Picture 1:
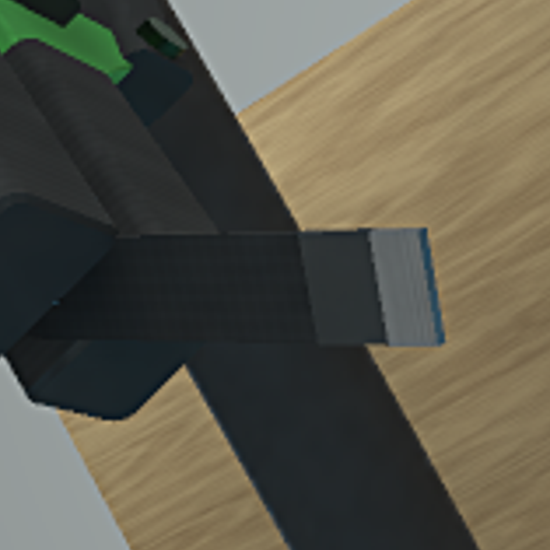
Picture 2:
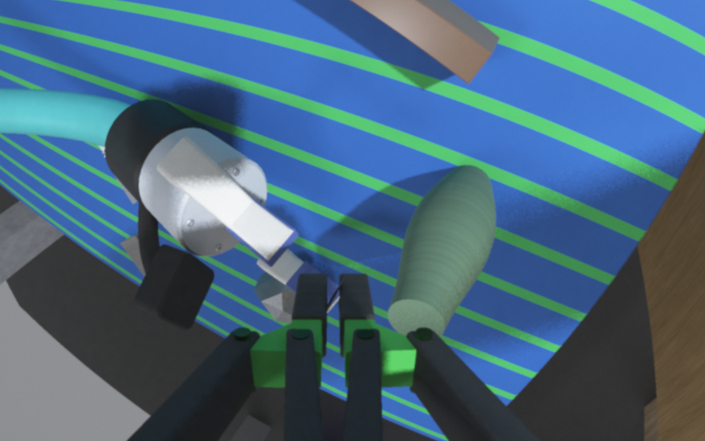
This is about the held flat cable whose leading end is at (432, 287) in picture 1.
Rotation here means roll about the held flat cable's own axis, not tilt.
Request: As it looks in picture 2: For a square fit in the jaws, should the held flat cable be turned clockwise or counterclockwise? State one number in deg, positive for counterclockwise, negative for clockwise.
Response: 31

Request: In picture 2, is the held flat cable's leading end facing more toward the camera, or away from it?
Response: away
